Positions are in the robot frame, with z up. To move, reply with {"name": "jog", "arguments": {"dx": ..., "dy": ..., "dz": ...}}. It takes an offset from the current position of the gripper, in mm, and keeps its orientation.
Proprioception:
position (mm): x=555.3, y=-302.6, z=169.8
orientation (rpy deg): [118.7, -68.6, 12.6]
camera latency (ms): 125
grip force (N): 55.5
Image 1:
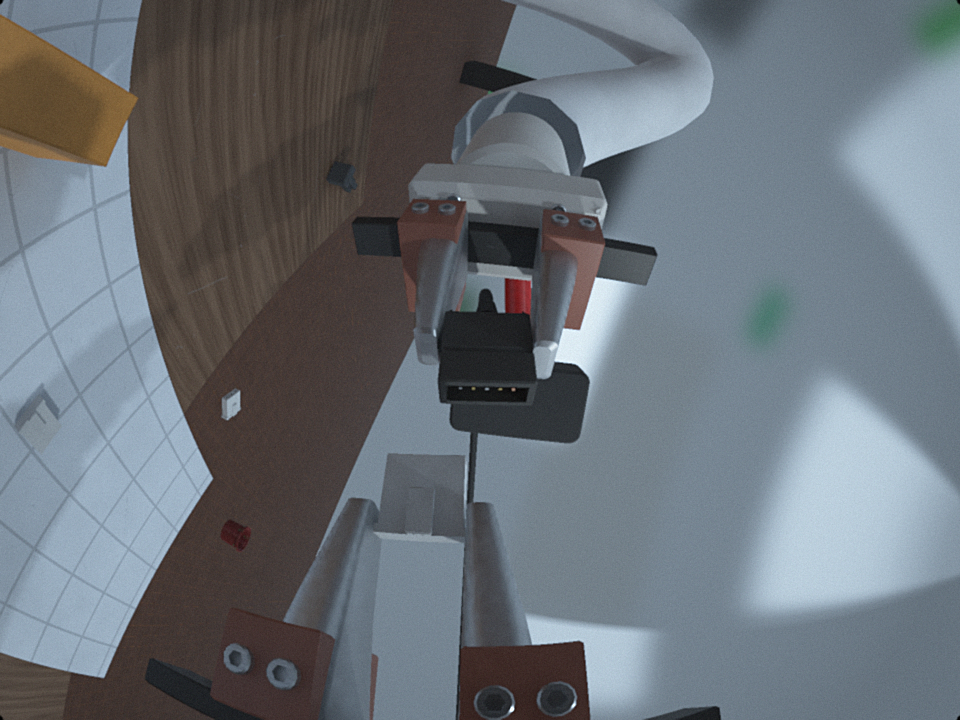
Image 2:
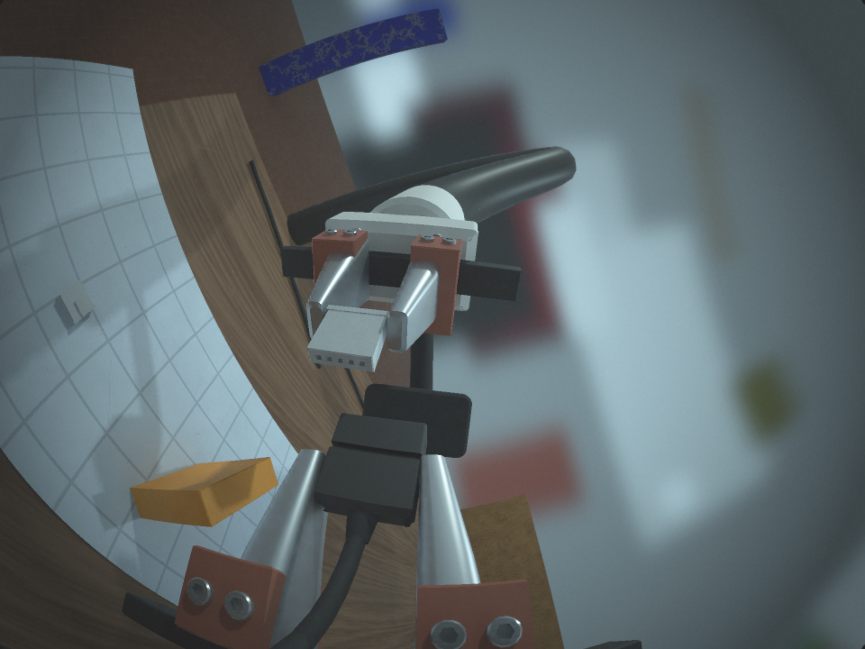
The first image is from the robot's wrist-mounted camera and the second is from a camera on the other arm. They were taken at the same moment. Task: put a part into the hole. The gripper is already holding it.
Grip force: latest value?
55.5 N
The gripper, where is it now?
x=555.3, y=-302.6, z=169.8
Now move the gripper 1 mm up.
{"name": "jog", "arguments": {"dx": 0.0, "dy": 0.0, "dz": 1.0}}
